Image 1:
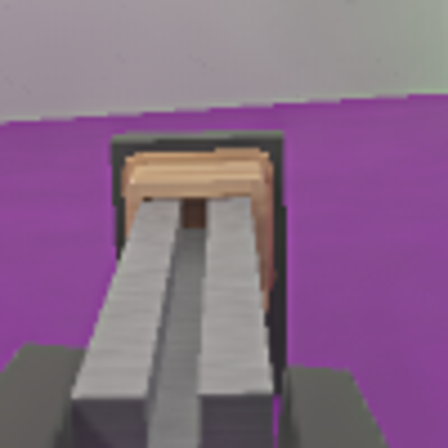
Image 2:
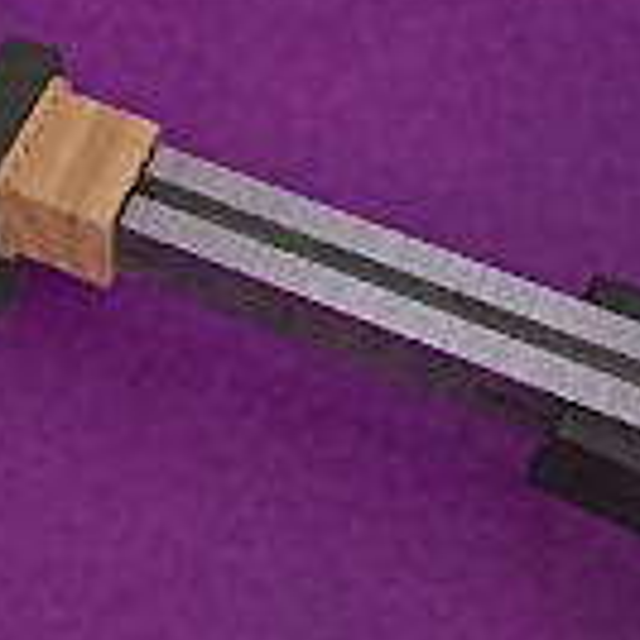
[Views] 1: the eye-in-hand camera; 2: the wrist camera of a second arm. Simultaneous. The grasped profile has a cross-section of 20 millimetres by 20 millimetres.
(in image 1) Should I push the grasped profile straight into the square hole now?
Yes. It's lined up and straight, so slide it straight in.
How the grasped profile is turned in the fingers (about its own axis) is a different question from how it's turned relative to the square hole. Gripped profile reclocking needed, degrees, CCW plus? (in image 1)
-7°
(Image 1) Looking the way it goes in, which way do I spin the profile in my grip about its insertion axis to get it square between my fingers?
Clockwise
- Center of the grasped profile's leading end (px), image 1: (197, 252)
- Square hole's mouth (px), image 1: (197, 250)
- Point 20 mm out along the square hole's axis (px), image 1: (194, 277)
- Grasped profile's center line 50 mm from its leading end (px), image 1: (189, 333)
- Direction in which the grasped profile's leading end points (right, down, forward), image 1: [0.00, -0.29, 0.96]
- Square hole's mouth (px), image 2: (133, 207)
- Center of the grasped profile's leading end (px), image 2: (138, 209)
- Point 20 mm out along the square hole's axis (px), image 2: (227, 243)
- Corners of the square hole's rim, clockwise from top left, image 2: (155, 140), (152, 194), (112, 272), (113, 221)
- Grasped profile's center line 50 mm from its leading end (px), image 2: (379, 302)
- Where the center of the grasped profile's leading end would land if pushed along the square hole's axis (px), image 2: (133, 207)
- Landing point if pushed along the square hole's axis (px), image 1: (197, 250)
